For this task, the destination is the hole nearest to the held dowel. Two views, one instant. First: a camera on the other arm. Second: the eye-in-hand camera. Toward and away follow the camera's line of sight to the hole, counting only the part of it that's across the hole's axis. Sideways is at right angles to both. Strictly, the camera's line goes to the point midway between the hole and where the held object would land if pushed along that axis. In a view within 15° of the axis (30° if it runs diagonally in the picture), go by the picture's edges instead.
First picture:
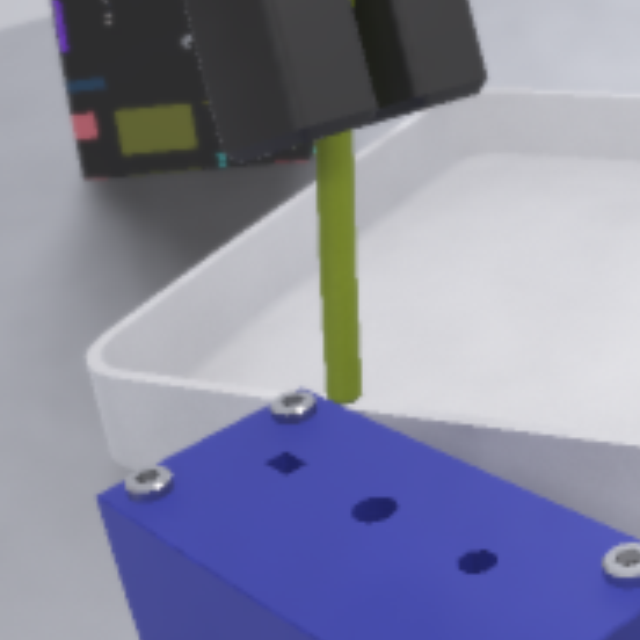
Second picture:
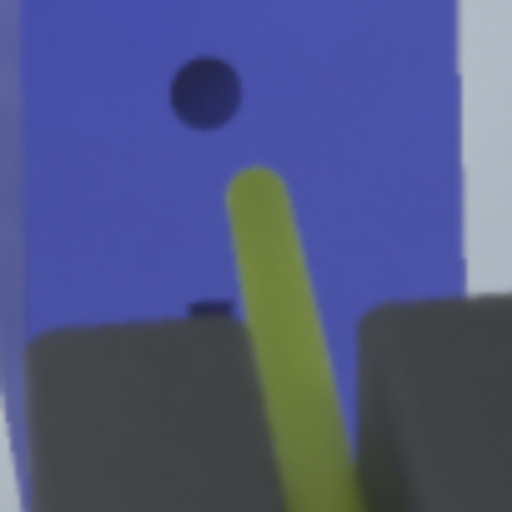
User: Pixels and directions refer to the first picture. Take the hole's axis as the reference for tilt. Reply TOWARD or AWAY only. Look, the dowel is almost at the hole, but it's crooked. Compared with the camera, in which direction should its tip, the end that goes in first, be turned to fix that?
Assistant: AWAY
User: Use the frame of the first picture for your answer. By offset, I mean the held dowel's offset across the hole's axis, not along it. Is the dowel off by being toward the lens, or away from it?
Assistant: Away from the lens, 1 mm.
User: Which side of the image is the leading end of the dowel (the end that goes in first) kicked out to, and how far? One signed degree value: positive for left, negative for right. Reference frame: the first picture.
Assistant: 7°
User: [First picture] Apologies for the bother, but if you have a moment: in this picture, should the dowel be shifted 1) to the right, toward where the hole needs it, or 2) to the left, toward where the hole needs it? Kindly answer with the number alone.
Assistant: 1
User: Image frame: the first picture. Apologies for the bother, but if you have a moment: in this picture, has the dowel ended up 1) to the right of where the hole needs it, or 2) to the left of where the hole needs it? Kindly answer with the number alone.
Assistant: 2
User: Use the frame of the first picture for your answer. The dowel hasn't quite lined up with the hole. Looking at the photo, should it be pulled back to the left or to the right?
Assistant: It should be pulled back to the right.
